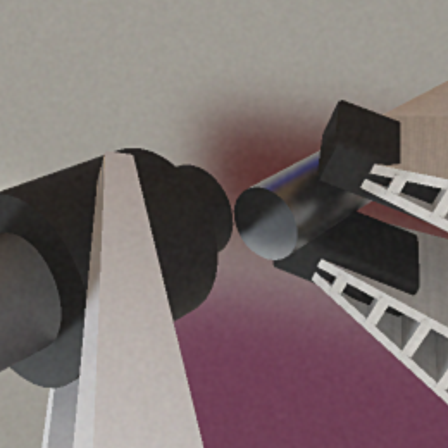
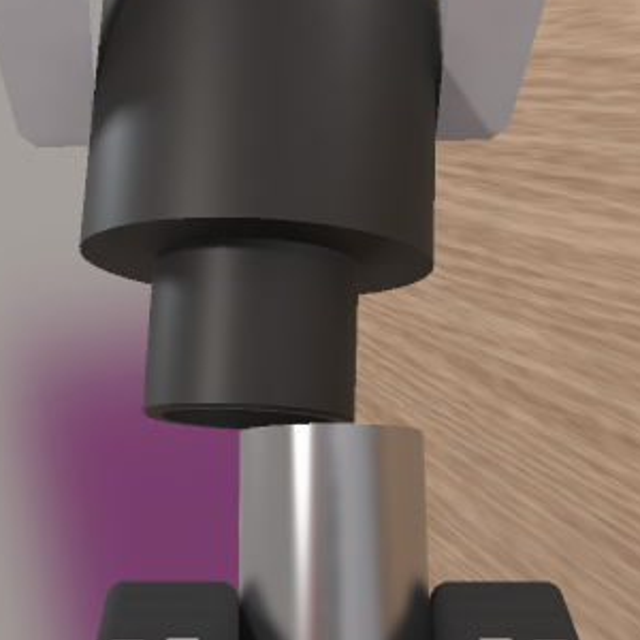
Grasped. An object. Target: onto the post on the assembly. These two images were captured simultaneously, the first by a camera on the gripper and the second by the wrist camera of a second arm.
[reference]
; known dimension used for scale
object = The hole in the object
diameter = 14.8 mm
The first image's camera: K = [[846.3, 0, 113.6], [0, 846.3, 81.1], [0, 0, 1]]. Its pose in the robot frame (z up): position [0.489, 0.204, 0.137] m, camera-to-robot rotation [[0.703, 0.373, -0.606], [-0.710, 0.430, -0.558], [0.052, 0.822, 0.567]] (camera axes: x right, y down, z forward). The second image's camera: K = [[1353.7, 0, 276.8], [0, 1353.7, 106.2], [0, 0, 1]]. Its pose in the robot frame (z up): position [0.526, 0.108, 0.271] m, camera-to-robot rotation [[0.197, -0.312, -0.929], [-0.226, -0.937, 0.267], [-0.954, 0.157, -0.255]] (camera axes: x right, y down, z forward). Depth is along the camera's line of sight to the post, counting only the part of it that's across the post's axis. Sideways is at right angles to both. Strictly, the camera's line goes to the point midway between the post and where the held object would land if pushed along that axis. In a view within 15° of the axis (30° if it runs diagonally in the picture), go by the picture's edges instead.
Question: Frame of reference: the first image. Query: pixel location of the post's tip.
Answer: [264, 223]

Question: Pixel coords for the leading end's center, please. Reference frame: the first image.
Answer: [195, 210]

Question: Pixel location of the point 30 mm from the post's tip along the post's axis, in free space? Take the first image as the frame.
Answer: [152, 289]

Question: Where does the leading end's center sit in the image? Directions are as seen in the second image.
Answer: [248, 420]

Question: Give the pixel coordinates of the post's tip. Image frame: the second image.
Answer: [331, 432]

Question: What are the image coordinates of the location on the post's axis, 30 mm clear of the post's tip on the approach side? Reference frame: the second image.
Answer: [327, 55]

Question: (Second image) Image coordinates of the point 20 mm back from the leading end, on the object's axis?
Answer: [260, 190]

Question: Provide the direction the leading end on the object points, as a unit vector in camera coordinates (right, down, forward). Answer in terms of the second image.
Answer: [-0.05, 0.94, -0.33]

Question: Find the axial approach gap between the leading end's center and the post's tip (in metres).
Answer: 0.0021

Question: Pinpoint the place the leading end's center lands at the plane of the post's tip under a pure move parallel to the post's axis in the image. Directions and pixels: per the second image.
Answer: [248, 446]

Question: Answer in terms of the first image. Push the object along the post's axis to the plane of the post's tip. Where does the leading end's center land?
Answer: [202, 206]

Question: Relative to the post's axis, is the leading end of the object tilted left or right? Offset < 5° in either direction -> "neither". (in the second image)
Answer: neither

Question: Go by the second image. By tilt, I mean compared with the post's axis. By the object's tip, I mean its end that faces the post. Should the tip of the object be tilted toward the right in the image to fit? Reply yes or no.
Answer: yes

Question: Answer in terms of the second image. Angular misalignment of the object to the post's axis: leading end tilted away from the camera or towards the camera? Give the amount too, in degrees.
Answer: 1° towards

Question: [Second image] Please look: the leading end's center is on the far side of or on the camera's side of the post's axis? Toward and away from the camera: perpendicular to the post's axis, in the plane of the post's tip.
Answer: Far side

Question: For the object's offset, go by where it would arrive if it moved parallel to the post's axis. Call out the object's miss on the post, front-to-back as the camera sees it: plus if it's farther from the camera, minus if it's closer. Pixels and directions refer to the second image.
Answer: +12.6 mm

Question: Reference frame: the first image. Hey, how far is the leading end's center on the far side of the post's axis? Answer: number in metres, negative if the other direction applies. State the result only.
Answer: 0.0116

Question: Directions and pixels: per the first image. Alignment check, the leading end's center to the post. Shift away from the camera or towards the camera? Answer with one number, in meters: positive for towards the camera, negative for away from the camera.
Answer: 0.0116

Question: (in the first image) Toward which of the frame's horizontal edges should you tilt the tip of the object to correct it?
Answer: Toward the top edge

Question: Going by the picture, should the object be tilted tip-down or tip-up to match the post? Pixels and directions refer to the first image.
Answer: tip-up

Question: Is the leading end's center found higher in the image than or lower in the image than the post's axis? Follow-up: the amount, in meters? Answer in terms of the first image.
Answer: 0.0081 m higher

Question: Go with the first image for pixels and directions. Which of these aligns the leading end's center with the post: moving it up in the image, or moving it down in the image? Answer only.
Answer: Down
